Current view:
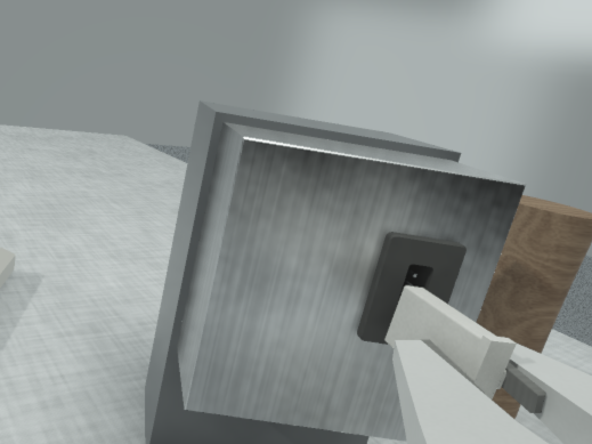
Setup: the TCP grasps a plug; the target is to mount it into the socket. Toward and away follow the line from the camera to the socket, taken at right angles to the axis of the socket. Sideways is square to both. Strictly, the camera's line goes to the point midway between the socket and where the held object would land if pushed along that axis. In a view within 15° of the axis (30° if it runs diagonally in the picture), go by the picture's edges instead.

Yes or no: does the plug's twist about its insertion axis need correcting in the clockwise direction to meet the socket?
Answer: No
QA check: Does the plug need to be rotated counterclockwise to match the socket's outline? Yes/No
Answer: Yes
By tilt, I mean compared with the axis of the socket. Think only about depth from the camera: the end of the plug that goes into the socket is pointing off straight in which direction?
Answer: Toward the camera
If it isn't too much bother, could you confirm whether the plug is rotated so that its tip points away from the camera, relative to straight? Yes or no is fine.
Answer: No
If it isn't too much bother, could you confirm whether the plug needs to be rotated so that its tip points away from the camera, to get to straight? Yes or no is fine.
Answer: Yes
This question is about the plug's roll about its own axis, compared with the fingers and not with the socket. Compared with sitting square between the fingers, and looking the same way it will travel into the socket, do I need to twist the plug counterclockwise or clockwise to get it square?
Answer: counterclockwise
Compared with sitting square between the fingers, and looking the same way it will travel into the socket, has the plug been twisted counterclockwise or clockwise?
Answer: clockwise
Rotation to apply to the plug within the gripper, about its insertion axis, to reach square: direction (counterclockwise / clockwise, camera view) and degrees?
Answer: counterclockwise, 12.3°
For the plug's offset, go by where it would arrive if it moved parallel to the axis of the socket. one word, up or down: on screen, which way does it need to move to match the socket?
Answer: up
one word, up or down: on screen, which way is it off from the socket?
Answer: down
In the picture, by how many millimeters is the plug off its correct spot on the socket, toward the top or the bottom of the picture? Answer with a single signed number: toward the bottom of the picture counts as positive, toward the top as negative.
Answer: +4.9 mm
